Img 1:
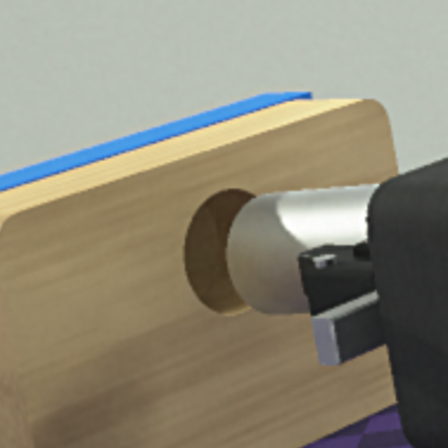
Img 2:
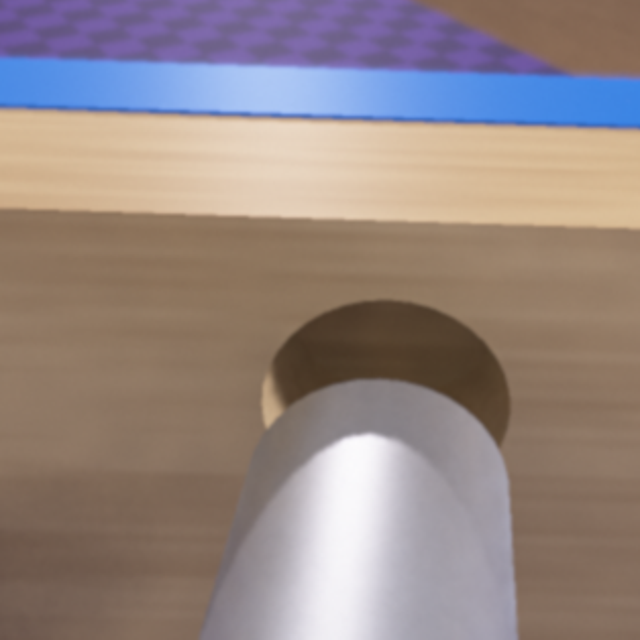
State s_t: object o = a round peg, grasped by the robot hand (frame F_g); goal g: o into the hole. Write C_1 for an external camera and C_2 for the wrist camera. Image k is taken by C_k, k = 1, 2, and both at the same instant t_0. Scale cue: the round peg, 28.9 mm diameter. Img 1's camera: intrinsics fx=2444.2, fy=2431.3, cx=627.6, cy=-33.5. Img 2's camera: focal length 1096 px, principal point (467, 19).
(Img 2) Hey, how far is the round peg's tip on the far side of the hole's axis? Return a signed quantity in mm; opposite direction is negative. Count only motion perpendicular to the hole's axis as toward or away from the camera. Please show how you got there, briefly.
Img 2: tip at (378, 482), hole at (386, 407)
Img 1: tip at (268, 254), hole at (232, 251)
Let g be the gap along the axis, d the offset away from img 2's camera, and s the offset to the right in img 2
s ≈ 0.0 mm
In img 2 it looks 8.0 mm out along the axis: 0.62 g + 0.79 d = 8.0
In img 1 it looks 0.4 mm across the axis (down is positive): 0.97 d - 0.22 s = 0.4
Solving: g = 12.4 mm, d = 0.4 mm
Final answer: +0.4
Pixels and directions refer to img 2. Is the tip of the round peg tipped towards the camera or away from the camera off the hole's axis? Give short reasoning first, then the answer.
If it were straight, the round peg would be seen about 42° from end-on
It's seen about 38° from end-on
Its rear end leans 42 - 38 = 4° towards the camera, so its tip points away from the camera
Final answer: Away
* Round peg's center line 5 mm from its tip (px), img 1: (282, 253)
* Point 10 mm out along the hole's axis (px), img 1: (260, 252)
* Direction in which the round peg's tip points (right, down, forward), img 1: [-0.76, 0.12, 0.64]
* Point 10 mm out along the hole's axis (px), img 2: (380, 464)
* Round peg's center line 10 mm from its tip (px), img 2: (371, 547)
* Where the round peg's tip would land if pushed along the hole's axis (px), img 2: (386, 409)
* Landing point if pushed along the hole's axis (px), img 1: (233, 253)
